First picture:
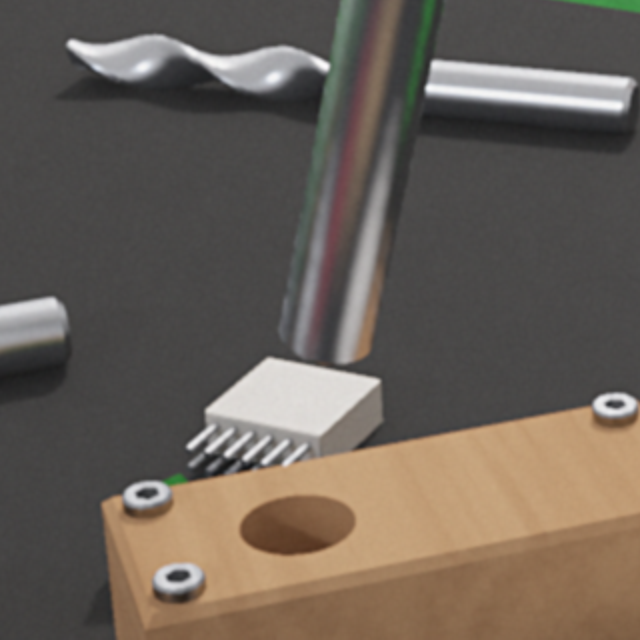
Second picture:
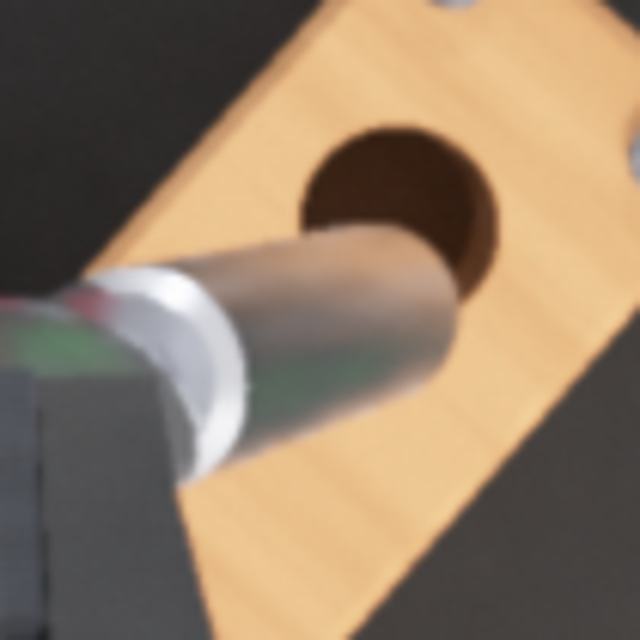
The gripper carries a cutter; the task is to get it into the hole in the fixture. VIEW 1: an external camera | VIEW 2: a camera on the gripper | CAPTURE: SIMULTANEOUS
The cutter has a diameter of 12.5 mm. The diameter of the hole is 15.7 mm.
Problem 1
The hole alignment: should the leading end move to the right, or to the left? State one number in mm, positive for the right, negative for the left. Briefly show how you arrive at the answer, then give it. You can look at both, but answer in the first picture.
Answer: Leading end at (324, 343), hole at (297, 524)
Gap along the axis ≈ 25.7 mm
Pushed straight in, it lands at (336, 511)
Its miss has a component of 39.5 px to the right
Scale that way ≈ 7.49 px/mm
Offset = 39.5 / 7.49 = 5.3 mm
Answer: -5.3
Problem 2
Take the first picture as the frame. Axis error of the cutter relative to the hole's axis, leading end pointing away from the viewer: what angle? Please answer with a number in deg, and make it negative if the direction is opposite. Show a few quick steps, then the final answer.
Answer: If it were straight, the cutter would be seen about 63° from end-on
It's seen about 55° from end-on
Its tail end leans 63 - 55 = 8° toward the viewer, so its leading end points away from the viewer
Answer: 8
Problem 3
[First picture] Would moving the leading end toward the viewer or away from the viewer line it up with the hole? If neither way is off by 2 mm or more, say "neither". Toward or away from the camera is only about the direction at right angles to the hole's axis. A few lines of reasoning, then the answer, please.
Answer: Leading end at (324, 343), hole at (297, 524)
Gap along the axis ≈ 25.7 mm
Pushed straight in, it lands at (336, 511)
Its miss has a component of 9.5 px away from the viewer
Scale that way ≈ 3.81 px/mm
Offset = 9.5 / 3.81 = 2.5 mm
Answer: Toward
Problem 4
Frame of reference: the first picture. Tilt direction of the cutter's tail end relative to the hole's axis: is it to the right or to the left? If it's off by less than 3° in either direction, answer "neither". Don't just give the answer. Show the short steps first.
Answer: Leading end at (324, 343)
30 mm back along its center line: (363, 150)
If it were straight, that would be at (310, 133)
The difference has a component of 50.9 px to the right
At about 7.97 px/mm, that's 50.9 / 7.97 = 6.4 mm
Its tail end leans asin(6.4 / 30) = 12° that way, so its leading end points to the left
Answer: Right
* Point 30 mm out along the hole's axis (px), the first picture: (282, 325)
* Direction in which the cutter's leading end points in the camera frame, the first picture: [-0.24, 0.85, 0.48]
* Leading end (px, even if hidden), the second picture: (375, 312)
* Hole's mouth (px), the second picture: (398, 226)
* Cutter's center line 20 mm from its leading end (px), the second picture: (305, 333)
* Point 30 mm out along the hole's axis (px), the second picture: (416, 241)
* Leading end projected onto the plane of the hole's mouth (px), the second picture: (363, 293)
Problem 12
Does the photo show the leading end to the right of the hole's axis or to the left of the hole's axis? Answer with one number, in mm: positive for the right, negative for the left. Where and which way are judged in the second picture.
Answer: -2.7
